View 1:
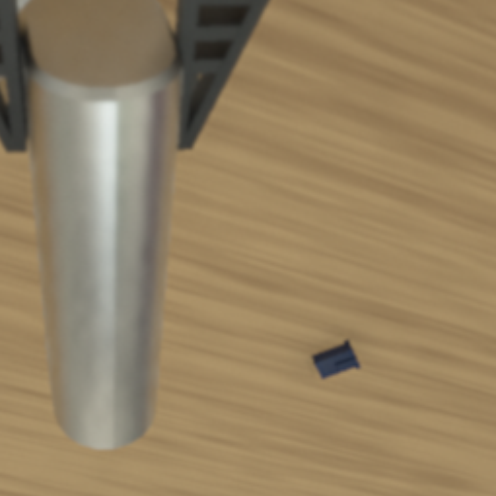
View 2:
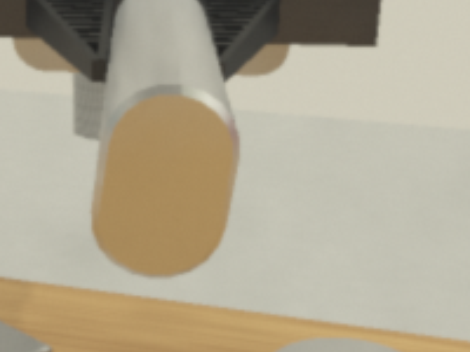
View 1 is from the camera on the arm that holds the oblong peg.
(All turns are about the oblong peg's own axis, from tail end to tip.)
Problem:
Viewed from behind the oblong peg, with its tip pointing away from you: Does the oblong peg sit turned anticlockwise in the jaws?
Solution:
Yes

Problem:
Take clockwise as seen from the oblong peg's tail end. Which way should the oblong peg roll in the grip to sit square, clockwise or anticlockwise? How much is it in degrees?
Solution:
8° clockwise

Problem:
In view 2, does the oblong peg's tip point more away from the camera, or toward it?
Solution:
Toward

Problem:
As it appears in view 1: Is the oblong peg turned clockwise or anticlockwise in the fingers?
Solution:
Anticlockwise
